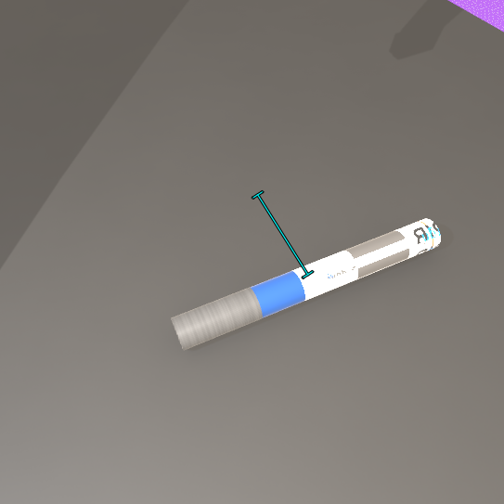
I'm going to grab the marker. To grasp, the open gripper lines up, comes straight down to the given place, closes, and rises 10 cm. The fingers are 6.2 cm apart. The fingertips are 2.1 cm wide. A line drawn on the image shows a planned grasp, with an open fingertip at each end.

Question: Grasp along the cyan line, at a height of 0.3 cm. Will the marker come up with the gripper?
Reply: No
